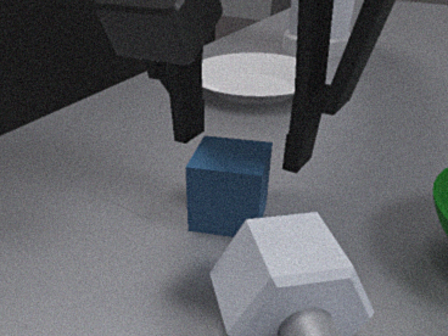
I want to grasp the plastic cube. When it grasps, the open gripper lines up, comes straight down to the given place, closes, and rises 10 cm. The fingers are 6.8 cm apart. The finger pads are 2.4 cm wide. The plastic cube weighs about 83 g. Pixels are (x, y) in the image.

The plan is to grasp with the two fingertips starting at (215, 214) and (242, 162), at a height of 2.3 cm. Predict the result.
It's held firmly, and lifts cleanly.
